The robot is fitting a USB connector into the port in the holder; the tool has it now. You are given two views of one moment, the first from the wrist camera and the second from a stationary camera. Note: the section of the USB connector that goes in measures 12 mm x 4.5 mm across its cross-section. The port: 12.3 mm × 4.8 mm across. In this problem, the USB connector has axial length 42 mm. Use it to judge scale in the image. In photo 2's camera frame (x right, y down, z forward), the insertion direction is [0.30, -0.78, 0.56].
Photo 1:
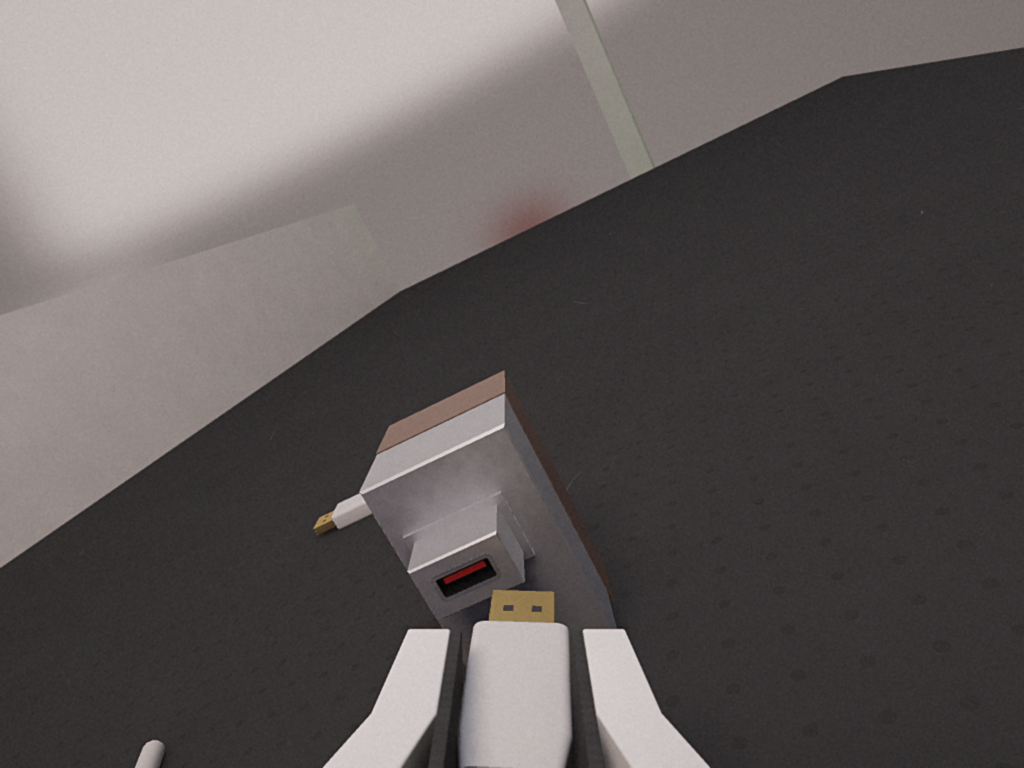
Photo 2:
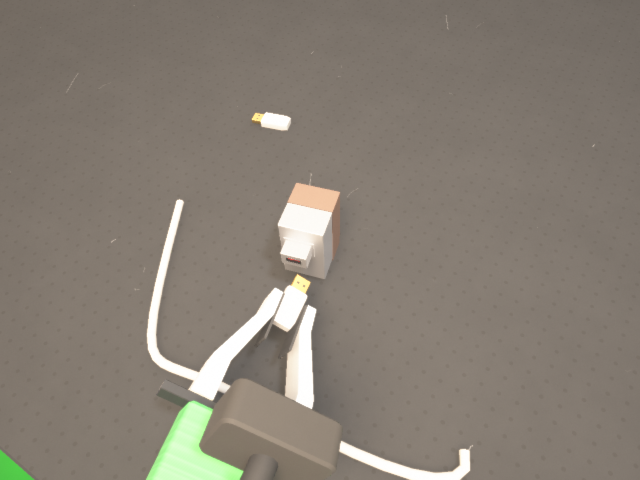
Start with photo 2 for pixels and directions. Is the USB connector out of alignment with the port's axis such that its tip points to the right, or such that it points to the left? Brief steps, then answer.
Tip at [303, 279]
30 mm back along its center line: [287, 312]
If it were straight, that would be at [290, 312]
The difference has a component of 3.0 px to the left
At about 1.36 px/mm, that's 3.0 / 1.36 = 2.2 mm
Its rear end leans asin(2.2 / 30) = 4° that way, so its tip points to the right
Answer: right
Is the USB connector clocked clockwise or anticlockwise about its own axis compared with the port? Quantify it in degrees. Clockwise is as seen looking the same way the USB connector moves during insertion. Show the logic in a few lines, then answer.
Across its tip, its midline runs from [296, 275] to [309, 283]
Matched to the port, that would run from [295, 276] to [310, 281]
So it's rolled about 26° clockwise
Answer: 26° clockwise
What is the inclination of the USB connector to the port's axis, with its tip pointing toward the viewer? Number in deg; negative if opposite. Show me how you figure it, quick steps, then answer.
Tip at [303, 279]
30 mm back along its center line: [287, 312]
If it were straight, that would be at [290, 312]
The difference has a component of 0.4 px away from the viewer
At about 0.57 px/mm, that's 0.4 / 0.57 = 0.7 mm
Its rear end leans asin(0.7 / 30) = 1° that way, so its tip points toward the viewer
Answer: 1
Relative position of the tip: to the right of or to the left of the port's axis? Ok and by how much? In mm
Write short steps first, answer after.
Tip at [303, 279], port at [293, 261]
Gap along the axis ≈ 11.9 mm
Pushed straight in, it lands at [307, 266]
Its miss has a component of 15.4 px to the right
Scale that way ≈ 1.28 px/mm
Offset = 15.4 / 1.28 = 12.0 mm
Answer: 12.0 mm right
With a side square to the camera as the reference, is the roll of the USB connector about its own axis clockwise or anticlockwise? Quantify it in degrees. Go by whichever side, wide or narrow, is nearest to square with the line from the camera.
Unclear from this view: probably between 20° clockwise and 11° anticlockwise. A closer look or another angle would help.
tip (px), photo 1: [523, 600]
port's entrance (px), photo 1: [466, 577]
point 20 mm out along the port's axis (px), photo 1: [460, 637]
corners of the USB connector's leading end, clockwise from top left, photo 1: [492, 589], [555, 591], [554, 610], [493, 609]
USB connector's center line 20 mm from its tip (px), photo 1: [519, 673]
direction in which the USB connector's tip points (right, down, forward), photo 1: [0.05, -0.31, 0.95]
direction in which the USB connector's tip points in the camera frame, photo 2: [0.37, -0.76, 0.54]
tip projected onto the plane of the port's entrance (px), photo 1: [522, 567]
